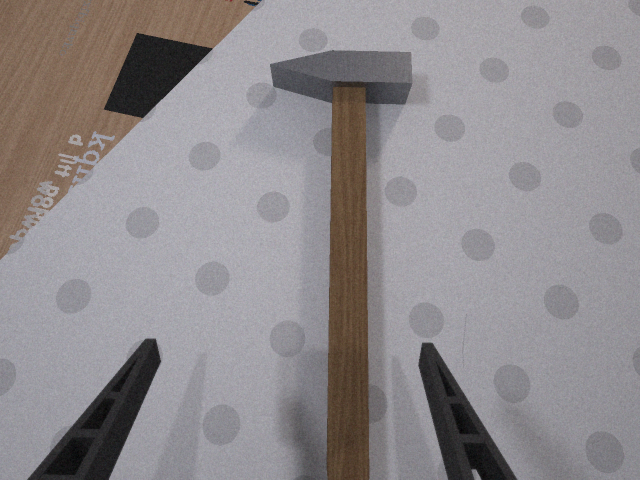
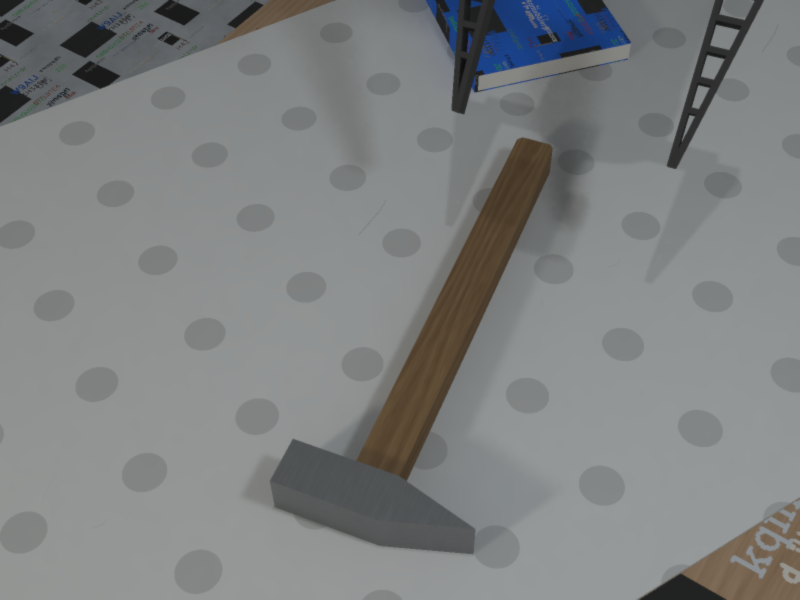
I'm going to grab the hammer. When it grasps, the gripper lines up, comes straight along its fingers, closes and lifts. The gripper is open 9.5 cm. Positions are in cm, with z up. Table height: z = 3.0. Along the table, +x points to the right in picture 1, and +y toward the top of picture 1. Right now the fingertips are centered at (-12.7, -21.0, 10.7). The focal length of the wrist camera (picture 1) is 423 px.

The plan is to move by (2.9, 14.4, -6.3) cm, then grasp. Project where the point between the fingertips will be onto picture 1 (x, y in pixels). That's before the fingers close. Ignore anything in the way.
(348, 106)

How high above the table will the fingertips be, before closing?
1.4 cm

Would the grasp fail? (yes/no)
no

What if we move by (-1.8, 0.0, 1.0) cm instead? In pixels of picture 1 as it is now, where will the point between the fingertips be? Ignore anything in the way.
(234, 352)
